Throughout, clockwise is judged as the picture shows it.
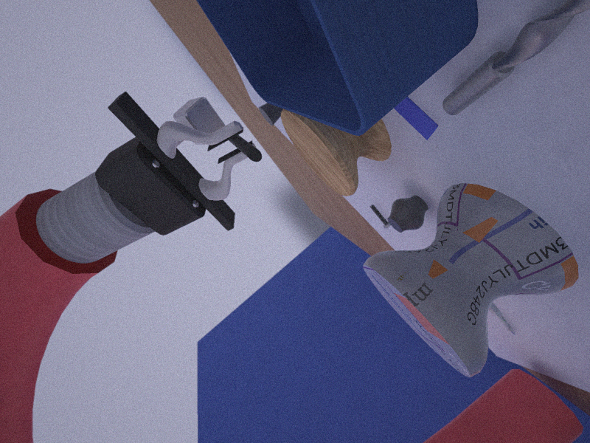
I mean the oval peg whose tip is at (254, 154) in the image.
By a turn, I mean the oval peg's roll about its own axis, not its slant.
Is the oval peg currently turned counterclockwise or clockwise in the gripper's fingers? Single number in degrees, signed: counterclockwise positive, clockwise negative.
15.6
